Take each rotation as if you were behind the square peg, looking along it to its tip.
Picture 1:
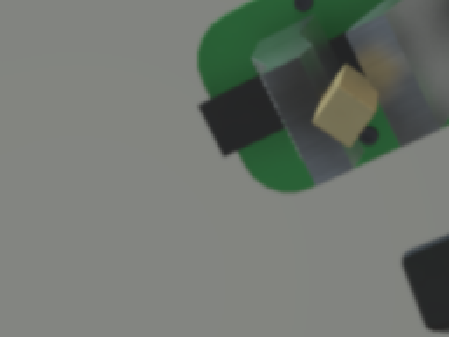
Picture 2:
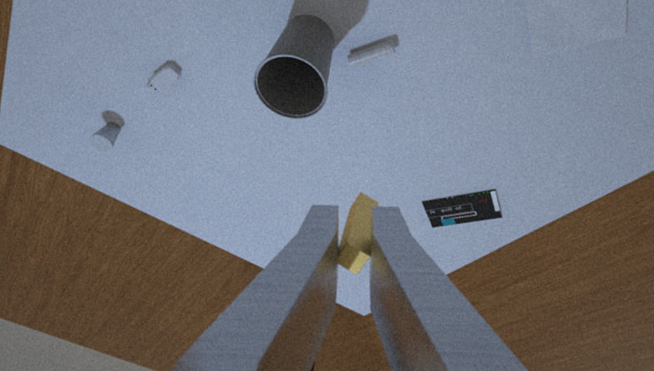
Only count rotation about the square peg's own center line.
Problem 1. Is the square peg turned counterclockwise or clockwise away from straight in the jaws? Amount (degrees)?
clockwise, 29.2 degrees

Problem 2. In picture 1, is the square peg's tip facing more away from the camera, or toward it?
toward

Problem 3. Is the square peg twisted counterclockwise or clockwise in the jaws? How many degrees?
clockwise, 29.2 degrees
